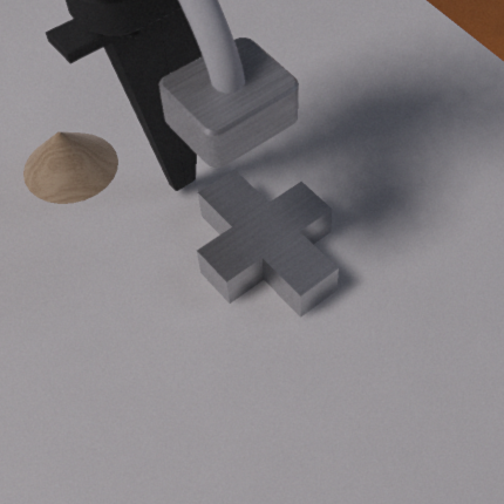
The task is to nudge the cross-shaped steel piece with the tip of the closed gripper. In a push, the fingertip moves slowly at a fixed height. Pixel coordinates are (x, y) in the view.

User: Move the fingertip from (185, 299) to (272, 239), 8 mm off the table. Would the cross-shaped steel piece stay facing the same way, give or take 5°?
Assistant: Yes

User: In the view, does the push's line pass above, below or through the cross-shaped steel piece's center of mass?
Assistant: Through it

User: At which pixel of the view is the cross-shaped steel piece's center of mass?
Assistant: (266, 240)

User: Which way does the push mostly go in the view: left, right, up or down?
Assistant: right
